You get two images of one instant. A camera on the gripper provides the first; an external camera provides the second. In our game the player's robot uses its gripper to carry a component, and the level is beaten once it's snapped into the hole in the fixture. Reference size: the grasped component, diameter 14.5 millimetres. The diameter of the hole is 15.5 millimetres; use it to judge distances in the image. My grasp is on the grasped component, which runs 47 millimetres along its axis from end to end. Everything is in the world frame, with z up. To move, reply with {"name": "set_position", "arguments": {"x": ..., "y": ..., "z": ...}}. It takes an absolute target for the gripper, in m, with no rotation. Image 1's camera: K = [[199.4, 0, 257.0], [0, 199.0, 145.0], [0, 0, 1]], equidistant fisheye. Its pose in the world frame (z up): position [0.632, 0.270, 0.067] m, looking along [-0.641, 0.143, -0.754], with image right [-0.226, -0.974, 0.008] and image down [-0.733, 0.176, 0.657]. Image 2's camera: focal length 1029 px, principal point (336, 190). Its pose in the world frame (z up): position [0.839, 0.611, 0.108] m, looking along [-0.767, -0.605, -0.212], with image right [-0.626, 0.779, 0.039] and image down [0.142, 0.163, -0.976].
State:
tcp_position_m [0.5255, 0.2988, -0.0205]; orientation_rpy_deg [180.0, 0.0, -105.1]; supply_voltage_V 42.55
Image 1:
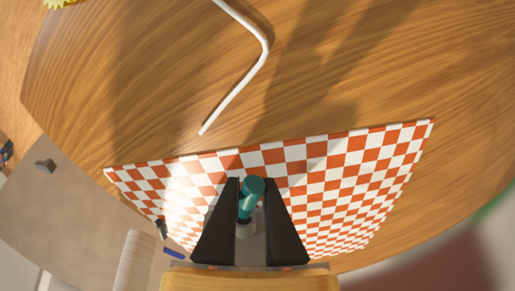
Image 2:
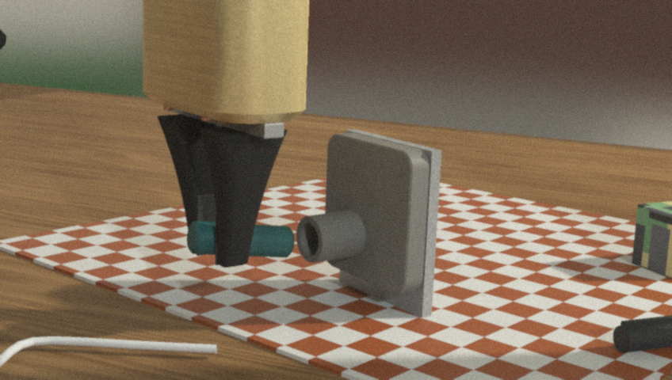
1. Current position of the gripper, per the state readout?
[0.5255, 0.2988, -0.0205]
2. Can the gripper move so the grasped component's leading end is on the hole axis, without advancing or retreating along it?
{"name": "set_position", "arguments": {"x": 0.5255, "y": 0.2988, "z": -0.0208}}
